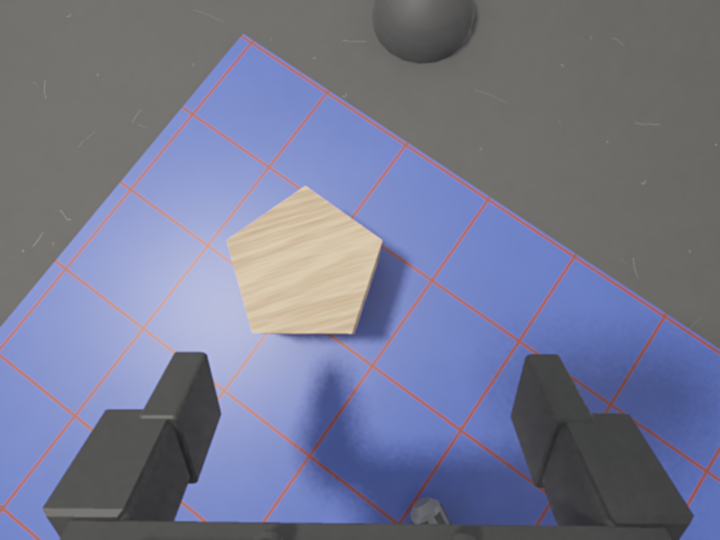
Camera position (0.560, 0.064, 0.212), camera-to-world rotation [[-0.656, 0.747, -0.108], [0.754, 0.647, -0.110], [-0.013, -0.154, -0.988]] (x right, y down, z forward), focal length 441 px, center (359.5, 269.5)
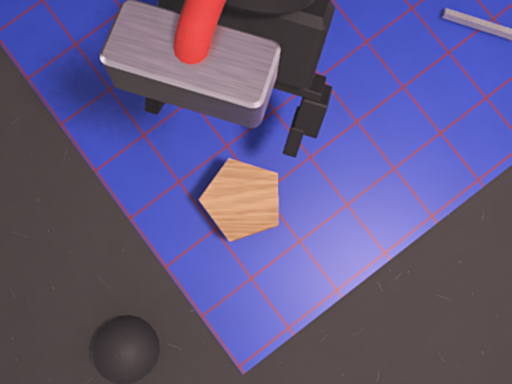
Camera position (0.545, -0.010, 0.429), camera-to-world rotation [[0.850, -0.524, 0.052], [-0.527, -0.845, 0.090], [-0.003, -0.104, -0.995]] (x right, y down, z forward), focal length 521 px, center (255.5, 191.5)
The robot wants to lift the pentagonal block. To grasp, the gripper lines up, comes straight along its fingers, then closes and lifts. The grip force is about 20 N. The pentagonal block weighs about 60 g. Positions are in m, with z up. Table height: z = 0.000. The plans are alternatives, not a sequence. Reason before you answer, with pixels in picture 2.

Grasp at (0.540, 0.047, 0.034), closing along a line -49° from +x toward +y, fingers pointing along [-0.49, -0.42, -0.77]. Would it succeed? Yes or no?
Open fingertips: (158, 169) and (267, 203)
Their height above the table: 0.034 m
Way in: a finger hits the pentagonal block at (277, 179).
Answer: No

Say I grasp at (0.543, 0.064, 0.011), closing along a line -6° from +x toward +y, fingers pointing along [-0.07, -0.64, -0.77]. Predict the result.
Open fingertips: (158, 193) and (255, 146)
Their height above the table: 0.011 m
Way in: clear.
The fingers overlap it by 0.006 m from their tips.
They meet a corner or a slope.
That's too steep for friction to hold.
Answer: It slips out as the fingers close.
